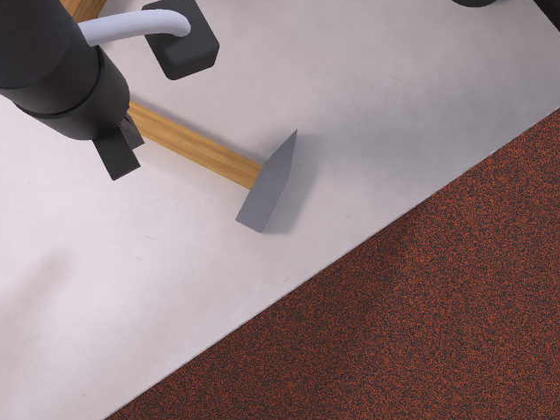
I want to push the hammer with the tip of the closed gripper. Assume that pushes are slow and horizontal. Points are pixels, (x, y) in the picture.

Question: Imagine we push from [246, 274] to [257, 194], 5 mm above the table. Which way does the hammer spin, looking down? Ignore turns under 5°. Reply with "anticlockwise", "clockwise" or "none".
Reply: none
